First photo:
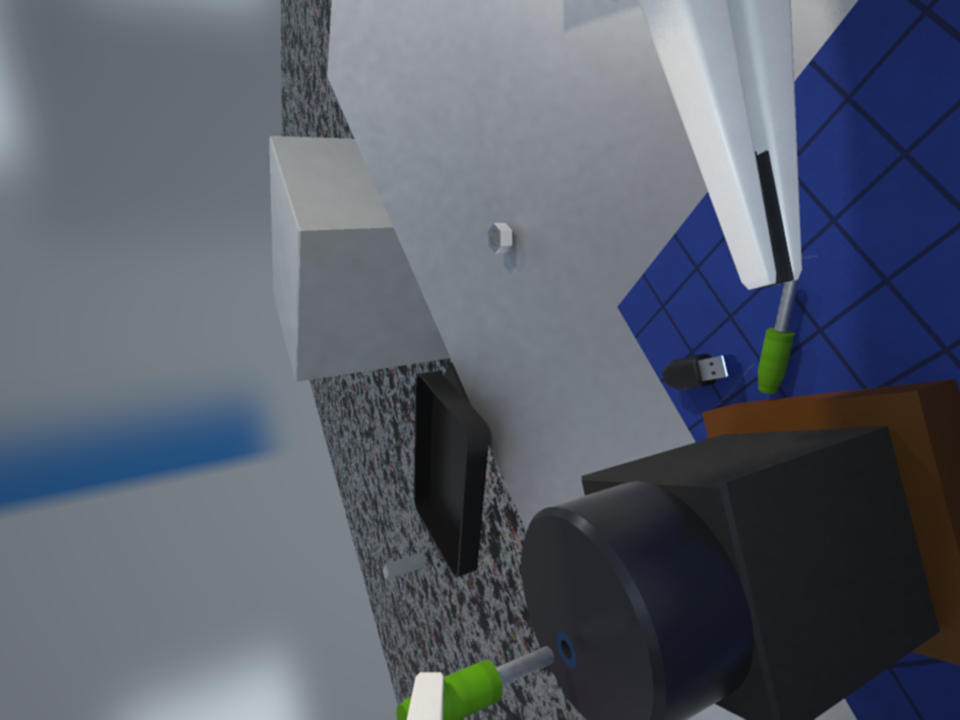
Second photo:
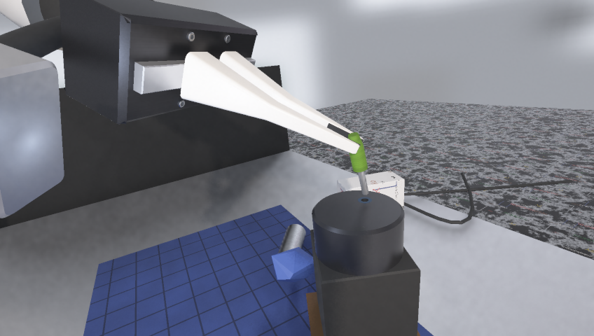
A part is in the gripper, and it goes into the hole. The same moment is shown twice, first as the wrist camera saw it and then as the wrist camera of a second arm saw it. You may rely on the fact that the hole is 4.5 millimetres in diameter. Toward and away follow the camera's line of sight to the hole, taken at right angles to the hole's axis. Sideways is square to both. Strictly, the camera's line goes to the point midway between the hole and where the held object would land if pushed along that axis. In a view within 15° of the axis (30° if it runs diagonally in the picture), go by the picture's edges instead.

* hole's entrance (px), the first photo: (566, 649)
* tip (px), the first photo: (550, 654)
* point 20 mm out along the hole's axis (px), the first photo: (494, 682)
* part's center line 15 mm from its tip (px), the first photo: (501, 676)
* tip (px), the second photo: (365, 193)
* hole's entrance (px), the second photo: (364, 200)
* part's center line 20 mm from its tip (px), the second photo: (359, 165)
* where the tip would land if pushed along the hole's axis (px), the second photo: (365, 200)
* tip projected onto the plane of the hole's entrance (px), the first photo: (564, 647)
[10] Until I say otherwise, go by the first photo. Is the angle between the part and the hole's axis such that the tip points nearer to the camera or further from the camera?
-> further
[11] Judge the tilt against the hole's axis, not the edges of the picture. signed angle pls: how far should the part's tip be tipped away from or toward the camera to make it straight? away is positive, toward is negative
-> -12°
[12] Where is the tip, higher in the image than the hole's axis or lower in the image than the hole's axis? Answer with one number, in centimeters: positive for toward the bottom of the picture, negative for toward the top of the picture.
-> -0.1
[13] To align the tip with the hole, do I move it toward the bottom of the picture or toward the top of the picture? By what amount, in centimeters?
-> down, 0.1 cm
